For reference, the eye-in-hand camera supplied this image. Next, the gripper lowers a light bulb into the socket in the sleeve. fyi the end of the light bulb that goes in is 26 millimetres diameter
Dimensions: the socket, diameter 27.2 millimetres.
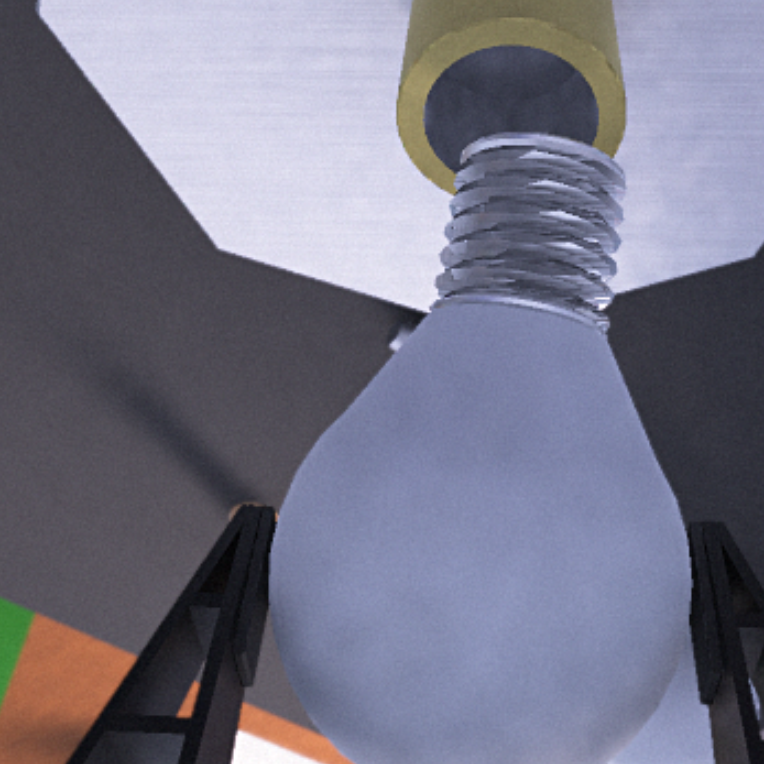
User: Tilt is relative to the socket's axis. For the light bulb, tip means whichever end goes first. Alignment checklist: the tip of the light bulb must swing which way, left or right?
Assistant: left
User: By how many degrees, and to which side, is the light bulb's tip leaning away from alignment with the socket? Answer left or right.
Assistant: 9.1 degrees, right
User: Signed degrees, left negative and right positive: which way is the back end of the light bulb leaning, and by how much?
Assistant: -9.1°
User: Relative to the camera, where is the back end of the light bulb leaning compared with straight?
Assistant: Away from the camera
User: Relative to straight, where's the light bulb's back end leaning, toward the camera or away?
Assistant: It's leaning away from the camera.
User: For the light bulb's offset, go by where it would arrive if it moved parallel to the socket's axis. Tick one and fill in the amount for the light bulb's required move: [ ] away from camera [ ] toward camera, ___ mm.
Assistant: Toward camera, 3 mm
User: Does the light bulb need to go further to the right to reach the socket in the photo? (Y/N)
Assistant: N
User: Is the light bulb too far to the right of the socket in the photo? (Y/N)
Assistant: Y
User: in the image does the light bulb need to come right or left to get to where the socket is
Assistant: left
